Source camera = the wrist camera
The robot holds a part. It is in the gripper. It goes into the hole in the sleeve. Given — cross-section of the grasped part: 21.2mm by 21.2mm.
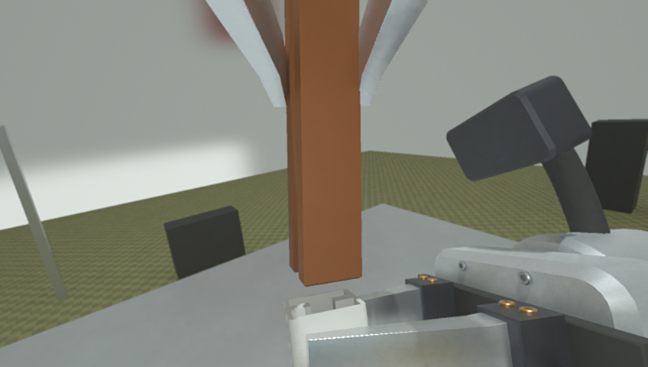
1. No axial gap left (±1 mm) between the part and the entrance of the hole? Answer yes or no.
No
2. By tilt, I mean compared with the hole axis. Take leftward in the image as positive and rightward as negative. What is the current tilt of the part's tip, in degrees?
6°
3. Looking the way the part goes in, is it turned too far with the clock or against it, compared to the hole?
Against it
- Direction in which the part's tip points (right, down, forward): [0.01, 1.00, 0.04]
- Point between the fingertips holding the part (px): (321, 86)
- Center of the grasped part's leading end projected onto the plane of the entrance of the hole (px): (327, 300)
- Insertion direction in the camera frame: [0.13, 0.98, -0.14]
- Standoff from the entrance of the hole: 10.1 mm
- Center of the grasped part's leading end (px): (323, 272)
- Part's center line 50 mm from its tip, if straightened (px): (307, 144)
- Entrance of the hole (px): (321, 301)
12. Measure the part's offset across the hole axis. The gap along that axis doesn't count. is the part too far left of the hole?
no
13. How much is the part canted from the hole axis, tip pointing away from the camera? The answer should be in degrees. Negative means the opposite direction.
10
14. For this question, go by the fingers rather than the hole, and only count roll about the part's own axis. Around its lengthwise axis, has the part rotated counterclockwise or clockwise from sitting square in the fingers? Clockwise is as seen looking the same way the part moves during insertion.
Counterclockwise
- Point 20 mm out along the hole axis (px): (314, 246)
